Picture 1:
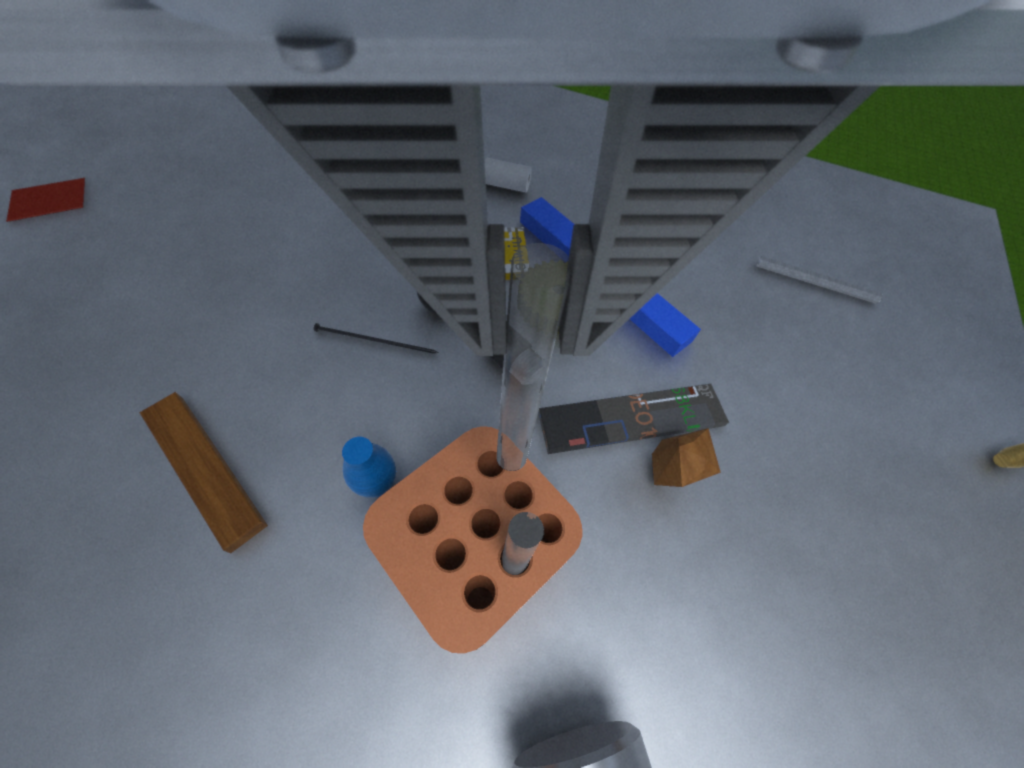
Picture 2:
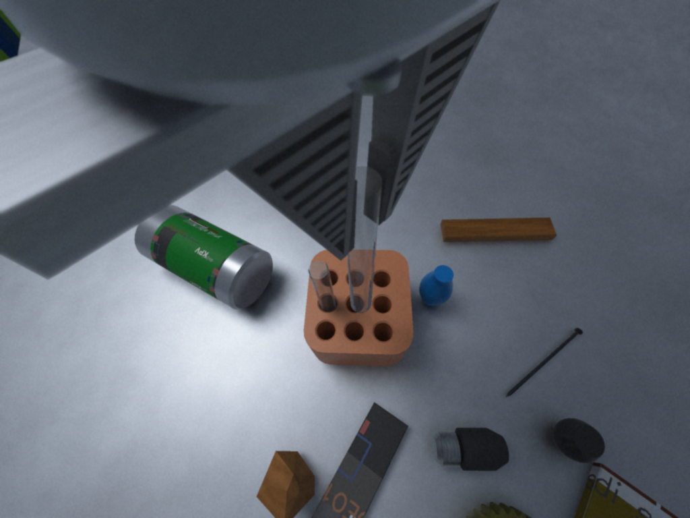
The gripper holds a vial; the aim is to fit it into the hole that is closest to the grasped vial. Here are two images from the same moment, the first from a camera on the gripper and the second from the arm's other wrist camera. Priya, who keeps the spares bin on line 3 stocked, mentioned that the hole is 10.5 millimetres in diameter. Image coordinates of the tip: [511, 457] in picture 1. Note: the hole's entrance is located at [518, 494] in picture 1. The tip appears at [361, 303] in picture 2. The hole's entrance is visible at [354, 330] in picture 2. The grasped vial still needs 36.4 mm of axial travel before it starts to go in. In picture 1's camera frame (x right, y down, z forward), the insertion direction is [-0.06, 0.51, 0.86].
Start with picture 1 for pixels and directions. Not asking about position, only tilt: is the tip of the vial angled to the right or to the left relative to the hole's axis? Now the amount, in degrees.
0°
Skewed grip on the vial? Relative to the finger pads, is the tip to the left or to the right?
left
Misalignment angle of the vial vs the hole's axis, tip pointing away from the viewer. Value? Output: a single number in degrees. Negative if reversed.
0
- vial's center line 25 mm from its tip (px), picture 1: [517, 422]
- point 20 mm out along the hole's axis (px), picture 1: [522, 476]
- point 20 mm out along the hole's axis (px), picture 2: [353, 320]
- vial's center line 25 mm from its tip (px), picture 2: [361, 281]
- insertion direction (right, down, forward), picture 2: [0.04, 0.48, 0.88]
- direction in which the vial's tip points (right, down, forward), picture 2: [0.04, 0.48, 0.88]
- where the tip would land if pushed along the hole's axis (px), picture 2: [360, 325]
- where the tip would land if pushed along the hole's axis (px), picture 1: [506, 492]
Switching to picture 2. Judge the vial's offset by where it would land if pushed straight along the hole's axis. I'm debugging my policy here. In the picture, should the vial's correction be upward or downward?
Downward
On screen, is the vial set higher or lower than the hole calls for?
higher
